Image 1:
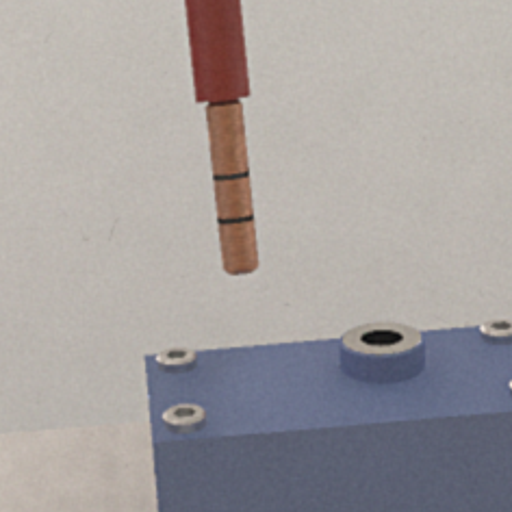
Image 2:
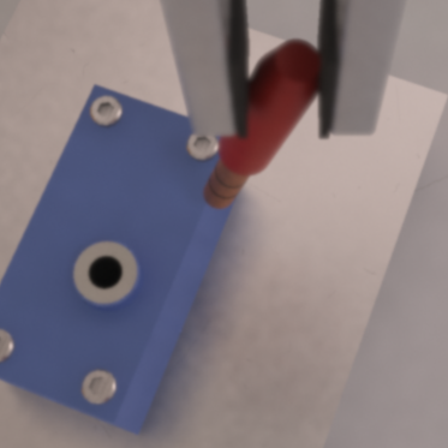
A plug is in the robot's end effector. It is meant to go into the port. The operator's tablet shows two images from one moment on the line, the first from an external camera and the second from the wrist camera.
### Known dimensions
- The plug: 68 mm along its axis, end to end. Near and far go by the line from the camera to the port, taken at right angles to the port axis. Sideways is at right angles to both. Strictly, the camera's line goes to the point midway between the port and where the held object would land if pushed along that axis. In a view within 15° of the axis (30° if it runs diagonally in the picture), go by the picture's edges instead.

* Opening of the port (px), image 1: (381, 338)
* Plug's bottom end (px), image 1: (241, 272)
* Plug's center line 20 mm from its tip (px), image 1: (229, 157)
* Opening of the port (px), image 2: (105, 272)
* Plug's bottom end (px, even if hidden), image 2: (218, 194)
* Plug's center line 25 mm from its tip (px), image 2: (240, 157)
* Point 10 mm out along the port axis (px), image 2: (96, 260)
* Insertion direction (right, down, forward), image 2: [0.02, 0.30, 0.95]
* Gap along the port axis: 7 mm
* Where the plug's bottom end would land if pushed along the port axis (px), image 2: (220, 205)
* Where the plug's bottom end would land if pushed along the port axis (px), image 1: (243, 310)
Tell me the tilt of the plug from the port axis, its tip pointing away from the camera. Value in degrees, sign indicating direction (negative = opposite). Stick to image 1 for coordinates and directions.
-12.8
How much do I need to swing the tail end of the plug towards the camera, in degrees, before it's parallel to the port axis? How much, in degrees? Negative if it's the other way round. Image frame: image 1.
12.8
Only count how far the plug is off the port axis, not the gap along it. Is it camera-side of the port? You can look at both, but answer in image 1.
No.
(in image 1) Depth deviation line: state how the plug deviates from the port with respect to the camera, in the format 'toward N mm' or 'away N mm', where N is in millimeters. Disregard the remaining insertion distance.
away 14 mm
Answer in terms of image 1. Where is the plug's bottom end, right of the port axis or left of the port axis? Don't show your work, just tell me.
Left
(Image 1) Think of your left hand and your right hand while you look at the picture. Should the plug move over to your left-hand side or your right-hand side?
It should move over to the right-hand side.
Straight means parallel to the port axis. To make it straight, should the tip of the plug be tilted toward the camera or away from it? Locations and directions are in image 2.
The tip should be tilted 8.2° toward the camera.
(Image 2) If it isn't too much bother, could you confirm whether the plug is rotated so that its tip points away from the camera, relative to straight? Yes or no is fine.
Yes
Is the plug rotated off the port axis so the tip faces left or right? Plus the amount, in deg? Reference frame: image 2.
10.2° left
